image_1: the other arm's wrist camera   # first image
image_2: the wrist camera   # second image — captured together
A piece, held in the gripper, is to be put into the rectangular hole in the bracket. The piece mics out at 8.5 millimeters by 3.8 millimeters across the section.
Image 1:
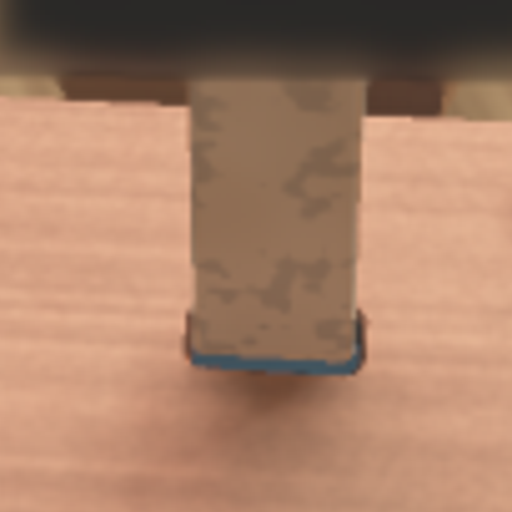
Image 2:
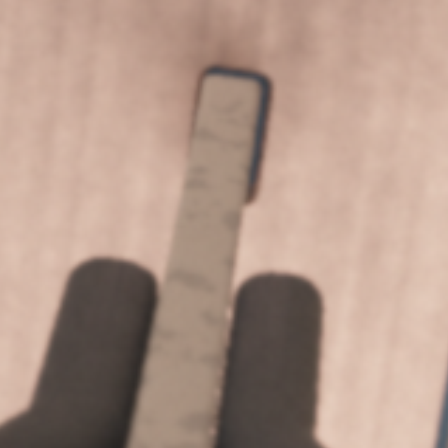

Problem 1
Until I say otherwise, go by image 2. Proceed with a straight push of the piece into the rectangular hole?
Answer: Yes. It's lined up and straight, so push it straight in.
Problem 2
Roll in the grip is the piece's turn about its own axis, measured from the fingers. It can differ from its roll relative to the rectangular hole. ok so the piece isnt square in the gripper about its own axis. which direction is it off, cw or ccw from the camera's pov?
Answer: cw
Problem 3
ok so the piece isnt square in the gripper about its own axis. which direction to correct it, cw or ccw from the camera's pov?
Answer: ccw
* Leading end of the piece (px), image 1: (274, 330)
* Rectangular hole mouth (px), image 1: (275, 335)
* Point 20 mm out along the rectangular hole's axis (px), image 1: (278, 68)
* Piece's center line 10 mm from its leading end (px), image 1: (276, 203)
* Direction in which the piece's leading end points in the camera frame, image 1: [0.03, 0.62, 0.78]
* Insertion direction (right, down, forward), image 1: [0.03, 0.62, 0.78]
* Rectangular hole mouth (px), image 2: (228, 136)
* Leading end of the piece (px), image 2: (225, 138)
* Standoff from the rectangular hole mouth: 0.2 mm
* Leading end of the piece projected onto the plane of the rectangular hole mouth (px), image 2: (225, 137)
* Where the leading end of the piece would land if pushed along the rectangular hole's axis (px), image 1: (274, 332)
